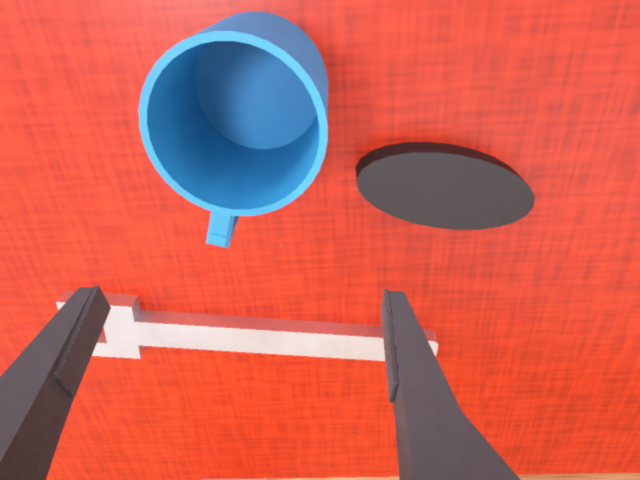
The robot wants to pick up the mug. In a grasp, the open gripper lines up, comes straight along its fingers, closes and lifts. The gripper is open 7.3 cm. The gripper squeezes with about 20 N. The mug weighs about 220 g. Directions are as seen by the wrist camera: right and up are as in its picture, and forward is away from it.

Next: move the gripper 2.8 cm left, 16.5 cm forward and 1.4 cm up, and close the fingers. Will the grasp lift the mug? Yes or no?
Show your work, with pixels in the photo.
Open fingertips: [183, 240] and [301, 242]
Their height above the table: 3.7 cm
Way in: clear.
Between the pads: nothing. They close 1.4 cm to the side of it.
Answer: No
